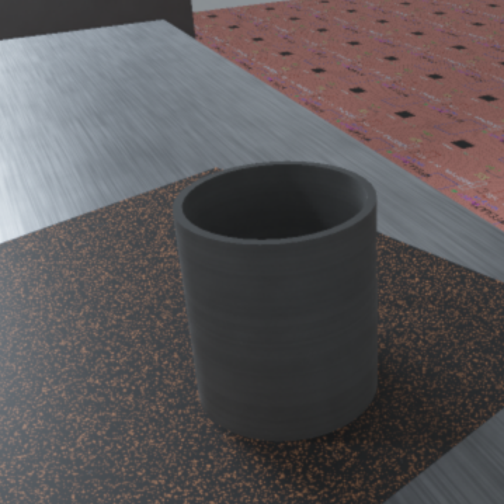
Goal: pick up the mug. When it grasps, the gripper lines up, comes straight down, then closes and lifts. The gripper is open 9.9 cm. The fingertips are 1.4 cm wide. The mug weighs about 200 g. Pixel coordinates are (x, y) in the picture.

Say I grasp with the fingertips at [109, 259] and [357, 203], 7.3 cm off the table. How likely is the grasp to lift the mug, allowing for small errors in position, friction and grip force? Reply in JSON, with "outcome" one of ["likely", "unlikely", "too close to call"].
{"outcome": "too close to call"}
